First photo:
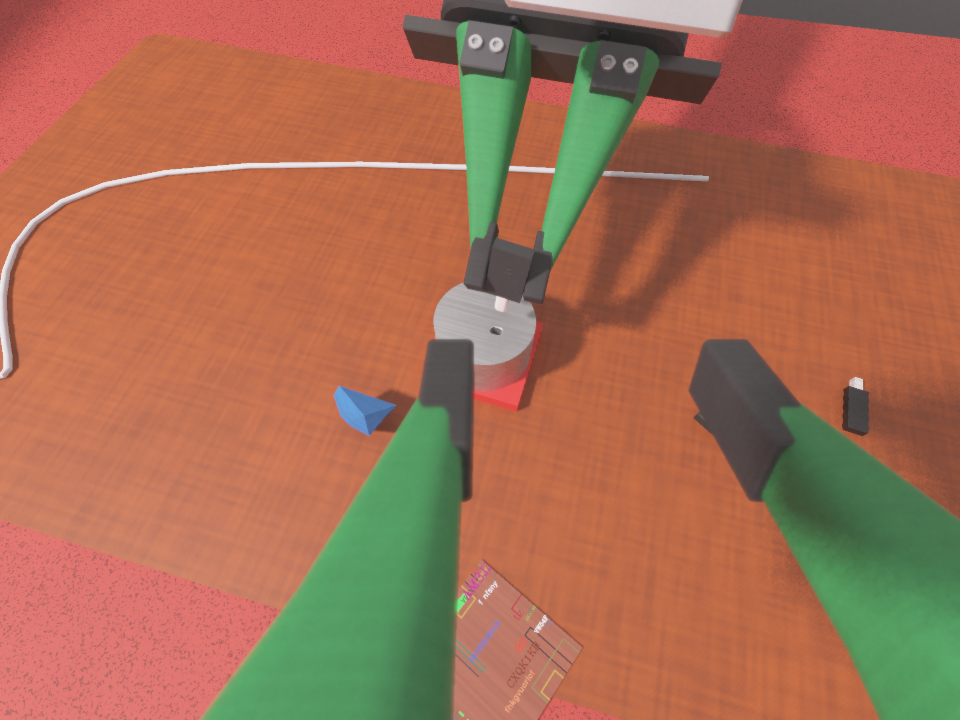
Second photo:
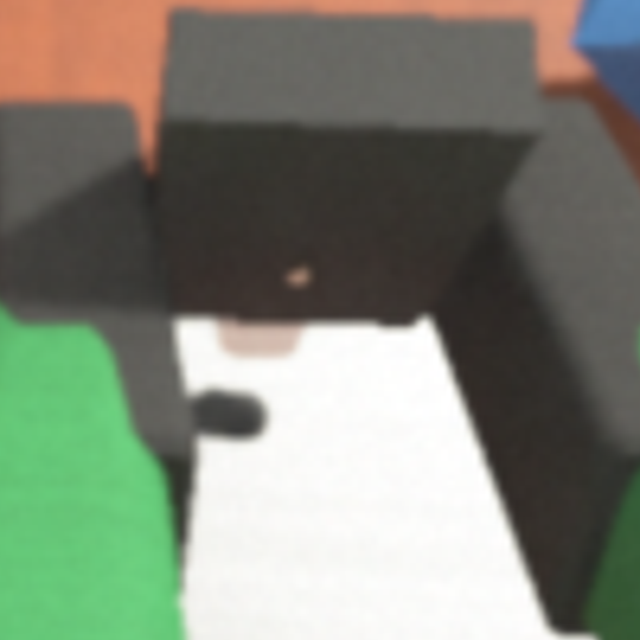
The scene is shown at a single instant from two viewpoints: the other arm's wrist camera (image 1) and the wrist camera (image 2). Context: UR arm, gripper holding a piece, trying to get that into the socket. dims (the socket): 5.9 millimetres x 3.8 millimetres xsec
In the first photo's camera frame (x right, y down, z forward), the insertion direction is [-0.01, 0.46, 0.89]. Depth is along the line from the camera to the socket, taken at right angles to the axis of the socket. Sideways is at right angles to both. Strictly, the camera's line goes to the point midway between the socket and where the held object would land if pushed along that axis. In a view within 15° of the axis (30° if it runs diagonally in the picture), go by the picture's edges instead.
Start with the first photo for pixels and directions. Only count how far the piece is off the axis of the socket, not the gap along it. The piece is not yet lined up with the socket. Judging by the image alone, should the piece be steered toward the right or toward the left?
Toward the left
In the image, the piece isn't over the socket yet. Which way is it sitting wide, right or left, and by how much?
Right, 1 mm
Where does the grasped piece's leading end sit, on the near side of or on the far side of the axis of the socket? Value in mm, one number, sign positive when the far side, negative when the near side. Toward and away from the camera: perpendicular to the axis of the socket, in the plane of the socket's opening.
+1
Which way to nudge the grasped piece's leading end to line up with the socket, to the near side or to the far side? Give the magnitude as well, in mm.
Near side, 1 mm
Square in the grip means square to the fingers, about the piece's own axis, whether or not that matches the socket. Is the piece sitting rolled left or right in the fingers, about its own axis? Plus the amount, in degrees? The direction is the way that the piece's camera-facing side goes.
Left, 4.1 degrees
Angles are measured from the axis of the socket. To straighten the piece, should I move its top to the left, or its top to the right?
Top to the left
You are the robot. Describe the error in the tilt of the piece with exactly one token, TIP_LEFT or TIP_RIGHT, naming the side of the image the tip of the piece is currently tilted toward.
TIP_LEFT
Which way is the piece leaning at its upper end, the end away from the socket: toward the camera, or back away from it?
Back away from it
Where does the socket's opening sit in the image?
[496, 330]
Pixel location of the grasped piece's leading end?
[500, 308]
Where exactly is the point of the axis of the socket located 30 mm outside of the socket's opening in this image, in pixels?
[498, 292]
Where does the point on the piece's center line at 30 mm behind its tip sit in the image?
[510, 262]
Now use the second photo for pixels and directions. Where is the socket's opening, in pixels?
[227, 414]
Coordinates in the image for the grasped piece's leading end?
[255, 340]
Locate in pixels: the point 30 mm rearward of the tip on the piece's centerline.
[324, 145]
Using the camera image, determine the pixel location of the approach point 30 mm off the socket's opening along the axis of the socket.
[312, 247]
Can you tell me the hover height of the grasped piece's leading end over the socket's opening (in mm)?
17 mm
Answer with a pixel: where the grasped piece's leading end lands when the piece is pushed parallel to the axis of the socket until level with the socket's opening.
[213, 425]
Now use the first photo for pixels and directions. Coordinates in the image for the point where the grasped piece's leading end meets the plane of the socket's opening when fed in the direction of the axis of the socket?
[499, 329]
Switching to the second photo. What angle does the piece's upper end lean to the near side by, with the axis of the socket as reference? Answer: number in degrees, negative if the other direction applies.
+4.9
